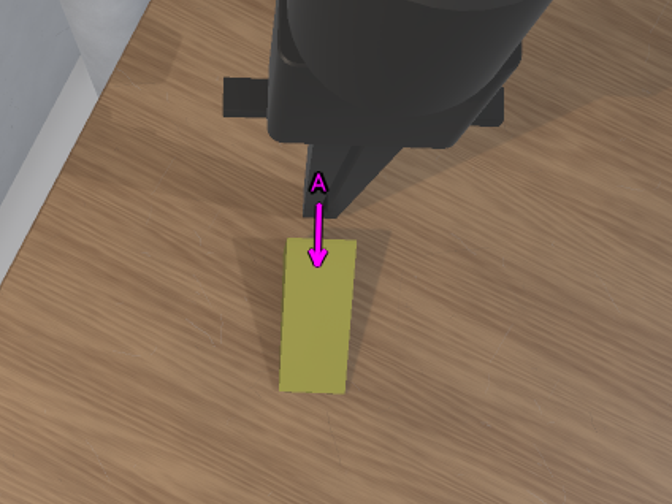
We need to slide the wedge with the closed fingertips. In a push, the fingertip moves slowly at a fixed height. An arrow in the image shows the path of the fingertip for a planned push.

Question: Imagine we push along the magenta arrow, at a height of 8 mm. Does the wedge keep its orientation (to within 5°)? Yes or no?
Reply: Yes

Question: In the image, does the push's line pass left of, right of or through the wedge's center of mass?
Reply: Through it

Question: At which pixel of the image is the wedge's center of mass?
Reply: [316, 299]

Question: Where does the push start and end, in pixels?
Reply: From [319, 205] to [317, 264]
